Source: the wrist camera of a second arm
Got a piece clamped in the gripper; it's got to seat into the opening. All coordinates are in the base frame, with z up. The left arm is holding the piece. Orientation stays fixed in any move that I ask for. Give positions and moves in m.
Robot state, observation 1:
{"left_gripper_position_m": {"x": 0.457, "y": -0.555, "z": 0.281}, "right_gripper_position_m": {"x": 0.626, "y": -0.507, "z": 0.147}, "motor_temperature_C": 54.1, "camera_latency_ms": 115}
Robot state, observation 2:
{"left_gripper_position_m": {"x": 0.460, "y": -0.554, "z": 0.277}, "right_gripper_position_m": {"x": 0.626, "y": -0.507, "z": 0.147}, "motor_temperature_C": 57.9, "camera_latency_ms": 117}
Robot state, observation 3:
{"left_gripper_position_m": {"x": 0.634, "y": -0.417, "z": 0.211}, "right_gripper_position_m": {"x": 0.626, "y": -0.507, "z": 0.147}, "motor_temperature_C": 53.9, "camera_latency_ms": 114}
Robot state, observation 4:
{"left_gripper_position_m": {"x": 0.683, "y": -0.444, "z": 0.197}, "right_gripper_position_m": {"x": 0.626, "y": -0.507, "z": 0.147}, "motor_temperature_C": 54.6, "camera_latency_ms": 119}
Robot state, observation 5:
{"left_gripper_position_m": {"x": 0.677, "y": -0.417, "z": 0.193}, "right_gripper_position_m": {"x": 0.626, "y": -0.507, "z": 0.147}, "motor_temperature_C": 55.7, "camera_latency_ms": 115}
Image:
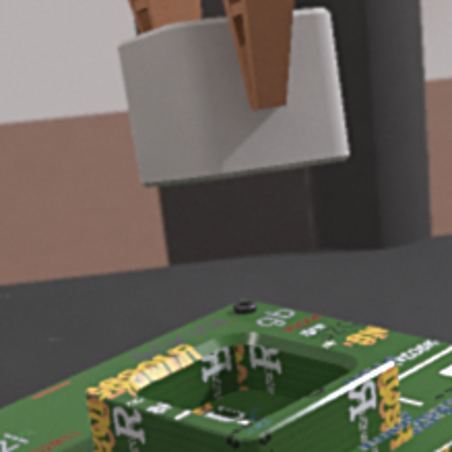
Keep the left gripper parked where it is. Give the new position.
{"x": 0.677, "y": -0.417, "z": 0.193}

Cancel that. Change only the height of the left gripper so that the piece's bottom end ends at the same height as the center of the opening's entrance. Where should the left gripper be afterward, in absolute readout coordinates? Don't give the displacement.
{"x": 0.677, "y": -0.417, "z": 0.161}
